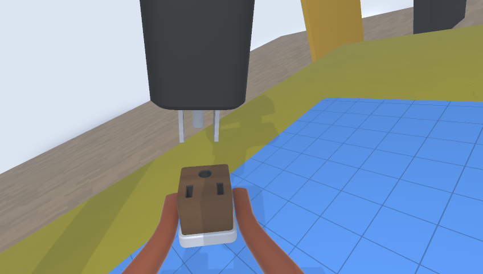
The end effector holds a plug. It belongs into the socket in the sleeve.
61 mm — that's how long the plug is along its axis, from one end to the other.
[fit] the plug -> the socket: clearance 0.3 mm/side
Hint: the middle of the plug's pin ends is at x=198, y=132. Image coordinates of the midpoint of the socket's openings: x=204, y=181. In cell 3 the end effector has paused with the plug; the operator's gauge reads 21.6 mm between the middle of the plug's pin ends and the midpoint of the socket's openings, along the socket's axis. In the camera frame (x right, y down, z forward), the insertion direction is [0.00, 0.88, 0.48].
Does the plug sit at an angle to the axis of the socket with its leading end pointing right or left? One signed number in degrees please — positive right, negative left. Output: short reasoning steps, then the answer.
Leading end at x=198, y=132
30 mm back along its center line: x=197, y=54
If it were straight, that would be at x=190, y=54
The difference has a component of 7.2 px right
At about 2.97 px/mm, that's 7.2 / 2.97 = 2.4 mm
Its tail end leans asin(2.4 / 30) = 5° that way, so its leading end points left
Final answer: -5
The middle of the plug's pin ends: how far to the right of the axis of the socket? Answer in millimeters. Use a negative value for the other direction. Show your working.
Leading end at x=198, y=132, socket at x=204, y=181
Gap along the axis ≈ 21.6 mm
Pushed straight in, it lands at x=202, y=175
Its miss has a component of 1.8 px left
Scale that way ≈ 2.3 px/mm
Offset = 1.8 / 2.3 = 0.8 mm
Final answer: -0.8
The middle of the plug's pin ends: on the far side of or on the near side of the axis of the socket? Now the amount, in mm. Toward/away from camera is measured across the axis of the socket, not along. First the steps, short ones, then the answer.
Leading end at x=198, y=132, socket at x=204, y=181
Gap along the axis ≈ 21.6 mm
Pushed straight in, it lands at x=202, y=175
Its miss has a component of 6.4 px to the far side
Scale that way ≈ 1.41 px/mm
Offset = 6.4 / 1.41 = 4.5 mm
Final answer: 4.5 mm to the far side
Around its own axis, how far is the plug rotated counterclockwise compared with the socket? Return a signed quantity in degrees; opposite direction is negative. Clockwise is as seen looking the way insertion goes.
4
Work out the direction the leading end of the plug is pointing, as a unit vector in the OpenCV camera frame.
[-0.08, 0.88, 0.47]
